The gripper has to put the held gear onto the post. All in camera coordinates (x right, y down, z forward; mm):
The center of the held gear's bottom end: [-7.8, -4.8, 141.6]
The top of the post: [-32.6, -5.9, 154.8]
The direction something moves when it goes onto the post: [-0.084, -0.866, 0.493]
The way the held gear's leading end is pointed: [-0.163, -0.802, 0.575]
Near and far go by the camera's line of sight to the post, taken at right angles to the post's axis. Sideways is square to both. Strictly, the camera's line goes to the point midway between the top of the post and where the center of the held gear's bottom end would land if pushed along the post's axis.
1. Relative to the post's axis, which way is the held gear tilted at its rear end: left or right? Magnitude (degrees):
Right, 4 degrees
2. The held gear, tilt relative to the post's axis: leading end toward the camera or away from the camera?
Away
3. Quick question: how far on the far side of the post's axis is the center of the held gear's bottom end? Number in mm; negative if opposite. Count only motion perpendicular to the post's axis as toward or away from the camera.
-13
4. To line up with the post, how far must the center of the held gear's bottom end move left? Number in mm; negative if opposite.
23
